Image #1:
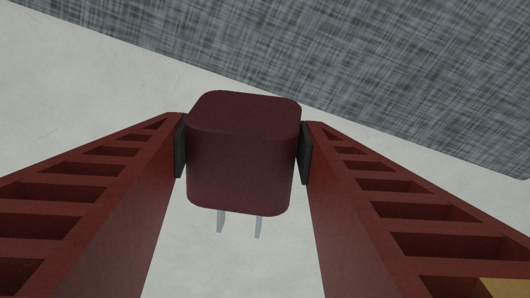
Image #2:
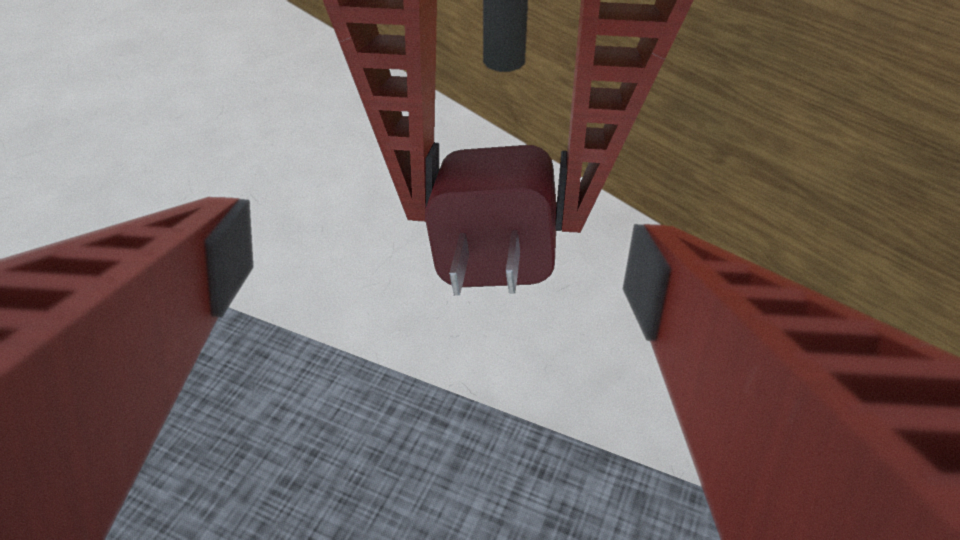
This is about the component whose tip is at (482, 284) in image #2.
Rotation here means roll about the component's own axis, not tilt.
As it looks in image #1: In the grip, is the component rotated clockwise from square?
Yes
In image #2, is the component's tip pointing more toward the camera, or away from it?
Toward
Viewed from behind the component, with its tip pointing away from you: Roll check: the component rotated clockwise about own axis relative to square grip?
Yes
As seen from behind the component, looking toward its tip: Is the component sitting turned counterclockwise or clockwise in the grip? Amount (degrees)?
8 deg clockwise
